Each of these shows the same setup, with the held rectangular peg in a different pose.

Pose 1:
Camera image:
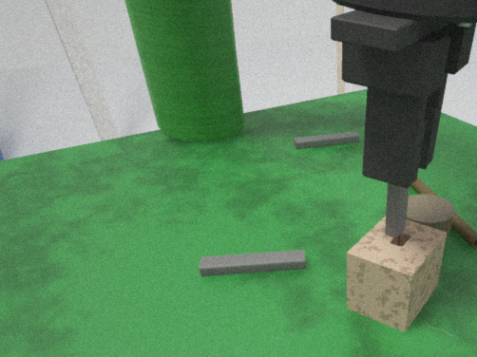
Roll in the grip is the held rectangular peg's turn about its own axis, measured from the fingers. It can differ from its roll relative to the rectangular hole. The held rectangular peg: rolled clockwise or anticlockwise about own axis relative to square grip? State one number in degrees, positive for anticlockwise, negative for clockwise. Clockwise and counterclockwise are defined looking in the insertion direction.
-6
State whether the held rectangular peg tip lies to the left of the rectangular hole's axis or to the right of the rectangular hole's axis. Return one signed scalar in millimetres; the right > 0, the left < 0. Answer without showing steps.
-3
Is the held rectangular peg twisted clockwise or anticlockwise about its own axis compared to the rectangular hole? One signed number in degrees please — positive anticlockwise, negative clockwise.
-2
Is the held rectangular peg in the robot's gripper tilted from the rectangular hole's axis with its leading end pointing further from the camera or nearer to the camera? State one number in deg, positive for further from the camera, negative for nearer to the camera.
0
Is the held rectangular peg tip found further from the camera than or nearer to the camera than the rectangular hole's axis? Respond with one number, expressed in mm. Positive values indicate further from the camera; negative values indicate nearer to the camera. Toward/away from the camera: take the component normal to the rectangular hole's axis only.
7
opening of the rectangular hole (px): [400, 239]
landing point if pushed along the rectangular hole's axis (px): [395, 231]

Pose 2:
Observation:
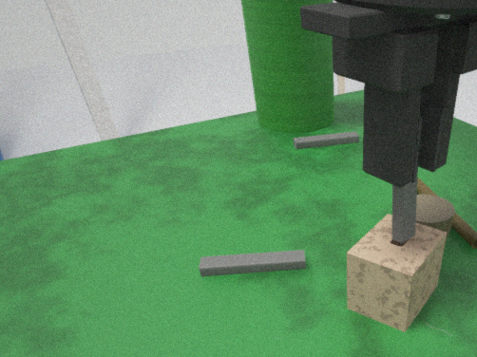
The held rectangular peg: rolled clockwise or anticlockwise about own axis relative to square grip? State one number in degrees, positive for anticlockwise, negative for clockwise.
0
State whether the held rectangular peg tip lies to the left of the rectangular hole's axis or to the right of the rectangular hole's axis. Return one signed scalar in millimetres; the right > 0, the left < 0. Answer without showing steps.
1
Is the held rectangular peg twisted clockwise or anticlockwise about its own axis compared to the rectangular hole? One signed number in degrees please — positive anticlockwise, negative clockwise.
-14
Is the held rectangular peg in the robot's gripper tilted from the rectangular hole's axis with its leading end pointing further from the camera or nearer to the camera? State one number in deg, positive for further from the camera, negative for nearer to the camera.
-7
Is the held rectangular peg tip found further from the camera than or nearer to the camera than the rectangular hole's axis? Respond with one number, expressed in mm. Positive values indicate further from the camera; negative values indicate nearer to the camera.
0
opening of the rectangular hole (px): [400, 239]
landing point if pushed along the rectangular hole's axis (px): [403, 240]

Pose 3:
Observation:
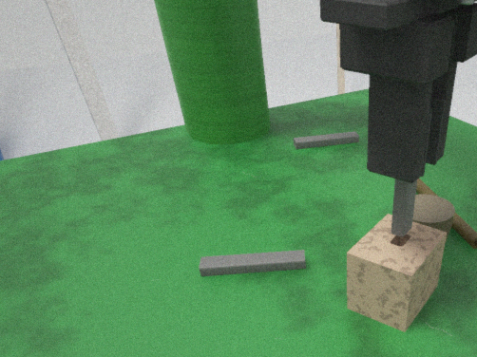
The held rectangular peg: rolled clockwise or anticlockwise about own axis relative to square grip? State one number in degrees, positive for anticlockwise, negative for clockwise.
0
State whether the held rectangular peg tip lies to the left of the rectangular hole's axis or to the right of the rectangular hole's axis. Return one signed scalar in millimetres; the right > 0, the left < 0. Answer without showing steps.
0
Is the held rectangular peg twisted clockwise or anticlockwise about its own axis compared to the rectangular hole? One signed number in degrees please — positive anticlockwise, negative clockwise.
0
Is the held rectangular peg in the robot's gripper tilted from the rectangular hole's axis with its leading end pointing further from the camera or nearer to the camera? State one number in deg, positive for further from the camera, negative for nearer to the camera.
0
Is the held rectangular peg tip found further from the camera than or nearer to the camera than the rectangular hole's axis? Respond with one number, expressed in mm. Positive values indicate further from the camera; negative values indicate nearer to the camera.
0
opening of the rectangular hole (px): [400, 239]
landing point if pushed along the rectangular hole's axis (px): [400, 239]

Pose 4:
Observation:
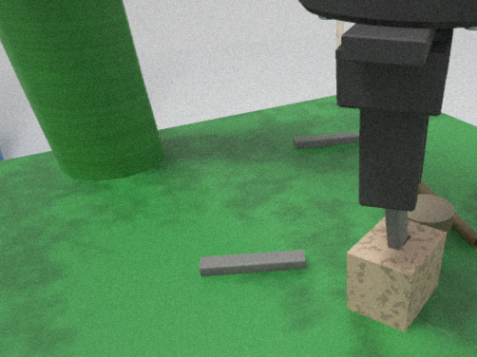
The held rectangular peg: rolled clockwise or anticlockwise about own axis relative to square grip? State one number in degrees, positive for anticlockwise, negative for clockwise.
-16
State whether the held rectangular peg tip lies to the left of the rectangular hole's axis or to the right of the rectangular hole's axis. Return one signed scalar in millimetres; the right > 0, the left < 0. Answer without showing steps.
-1
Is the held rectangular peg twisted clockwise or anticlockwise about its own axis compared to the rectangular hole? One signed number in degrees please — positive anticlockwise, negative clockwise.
3
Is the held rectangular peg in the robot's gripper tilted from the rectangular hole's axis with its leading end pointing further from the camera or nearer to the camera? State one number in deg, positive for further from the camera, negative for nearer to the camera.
12
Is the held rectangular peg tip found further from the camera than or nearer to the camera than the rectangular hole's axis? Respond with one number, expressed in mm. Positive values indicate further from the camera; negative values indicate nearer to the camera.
-4
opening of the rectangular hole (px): [400, 239]
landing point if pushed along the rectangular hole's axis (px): [397, 243]

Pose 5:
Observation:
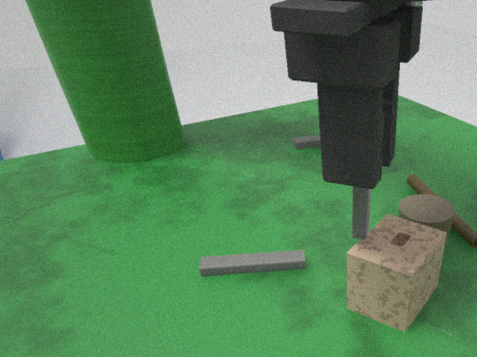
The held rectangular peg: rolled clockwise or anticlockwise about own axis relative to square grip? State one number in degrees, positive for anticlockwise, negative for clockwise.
7
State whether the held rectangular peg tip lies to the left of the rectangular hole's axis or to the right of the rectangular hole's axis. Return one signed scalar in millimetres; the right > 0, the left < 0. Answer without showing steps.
-20
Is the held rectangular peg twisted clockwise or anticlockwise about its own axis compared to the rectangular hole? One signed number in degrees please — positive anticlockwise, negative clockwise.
20
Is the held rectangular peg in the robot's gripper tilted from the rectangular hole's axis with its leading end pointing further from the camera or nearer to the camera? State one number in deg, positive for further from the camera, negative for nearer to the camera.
4
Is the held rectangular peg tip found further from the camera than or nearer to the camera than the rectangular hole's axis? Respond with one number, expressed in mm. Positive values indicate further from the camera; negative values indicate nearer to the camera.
-2
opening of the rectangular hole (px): [400, 239]
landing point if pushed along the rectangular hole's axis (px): [360, 239]

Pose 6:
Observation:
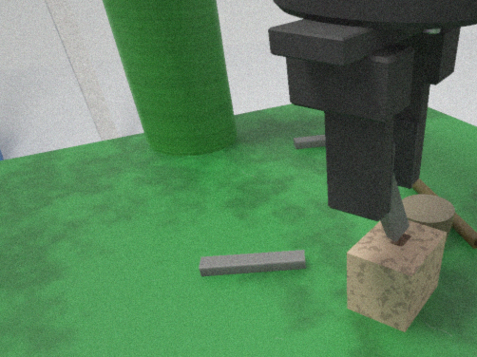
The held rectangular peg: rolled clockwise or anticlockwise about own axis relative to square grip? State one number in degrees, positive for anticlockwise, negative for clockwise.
-17
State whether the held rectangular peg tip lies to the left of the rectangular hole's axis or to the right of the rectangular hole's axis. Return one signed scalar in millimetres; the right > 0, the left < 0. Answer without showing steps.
-2
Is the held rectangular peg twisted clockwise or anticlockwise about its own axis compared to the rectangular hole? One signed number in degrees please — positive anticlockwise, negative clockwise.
-13
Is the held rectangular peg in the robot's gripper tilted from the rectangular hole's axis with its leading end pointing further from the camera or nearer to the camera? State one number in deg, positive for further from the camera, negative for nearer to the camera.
26
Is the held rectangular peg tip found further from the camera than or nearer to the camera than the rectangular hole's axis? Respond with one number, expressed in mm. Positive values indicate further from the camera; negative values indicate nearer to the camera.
-1
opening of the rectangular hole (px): [400, 239]
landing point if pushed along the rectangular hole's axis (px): [397, 239]

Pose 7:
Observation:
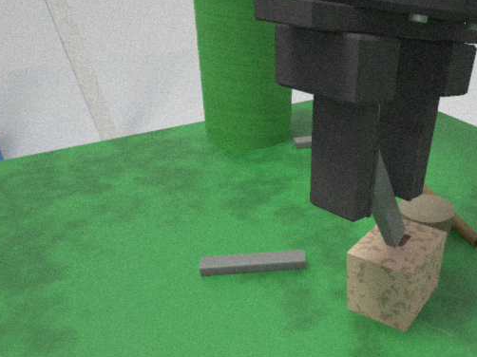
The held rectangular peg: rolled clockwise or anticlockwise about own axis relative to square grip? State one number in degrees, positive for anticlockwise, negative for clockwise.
12
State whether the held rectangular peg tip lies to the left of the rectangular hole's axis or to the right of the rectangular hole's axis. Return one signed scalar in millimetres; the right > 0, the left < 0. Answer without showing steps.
-3
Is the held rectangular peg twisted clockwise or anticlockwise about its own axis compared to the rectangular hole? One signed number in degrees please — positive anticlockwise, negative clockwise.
0
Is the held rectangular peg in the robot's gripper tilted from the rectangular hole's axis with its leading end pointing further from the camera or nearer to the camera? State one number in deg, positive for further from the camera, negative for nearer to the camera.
29
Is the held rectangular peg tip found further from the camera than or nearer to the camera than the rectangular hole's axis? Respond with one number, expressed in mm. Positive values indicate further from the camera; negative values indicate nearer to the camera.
-4
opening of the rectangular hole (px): [400, 239]
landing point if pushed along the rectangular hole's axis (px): [394, 243]

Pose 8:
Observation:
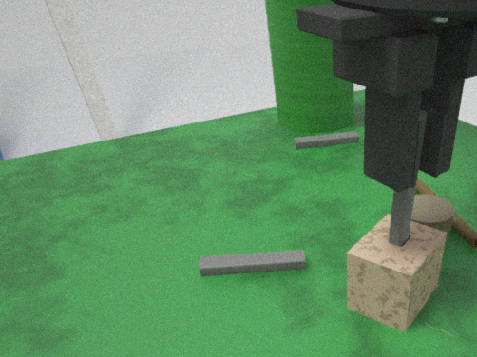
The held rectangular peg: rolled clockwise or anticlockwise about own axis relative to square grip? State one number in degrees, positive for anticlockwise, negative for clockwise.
19
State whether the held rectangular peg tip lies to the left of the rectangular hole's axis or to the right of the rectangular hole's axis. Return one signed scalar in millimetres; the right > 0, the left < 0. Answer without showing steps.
-1
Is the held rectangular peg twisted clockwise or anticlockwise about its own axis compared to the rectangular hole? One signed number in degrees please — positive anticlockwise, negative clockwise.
1
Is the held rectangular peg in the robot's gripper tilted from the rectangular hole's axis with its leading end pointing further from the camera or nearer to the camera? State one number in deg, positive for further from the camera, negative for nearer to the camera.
-3
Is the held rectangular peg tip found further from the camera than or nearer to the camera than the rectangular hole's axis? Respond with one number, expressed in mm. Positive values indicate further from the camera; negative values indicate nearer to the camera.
-2
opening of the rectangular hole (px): [400, 239]
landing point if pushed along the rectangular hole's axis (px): [398, 241]
